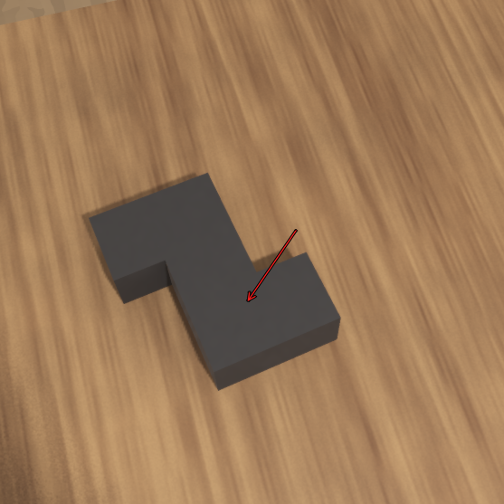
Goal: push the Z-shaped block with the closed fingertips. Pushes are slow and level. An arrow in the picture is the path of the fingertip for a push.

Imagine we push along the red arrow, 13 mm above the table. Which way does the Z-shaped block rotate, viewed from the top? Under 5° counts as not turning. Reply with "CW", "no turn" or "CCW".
CW
